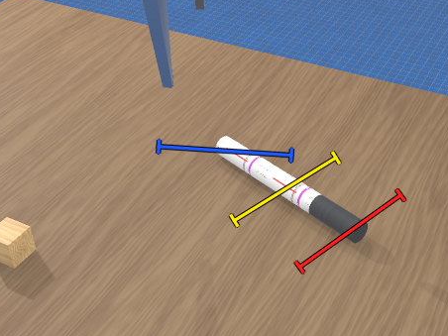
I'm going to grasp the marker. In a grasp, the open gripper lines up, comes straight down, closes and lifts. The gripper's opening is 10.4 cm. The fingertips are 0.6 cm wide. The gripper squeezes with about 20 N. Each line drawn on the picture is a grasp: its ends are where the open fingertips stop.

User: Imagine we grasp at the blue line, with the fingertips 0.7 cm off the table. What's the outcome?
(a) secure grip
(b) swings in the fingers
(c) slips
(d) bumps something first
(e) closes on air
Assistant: c
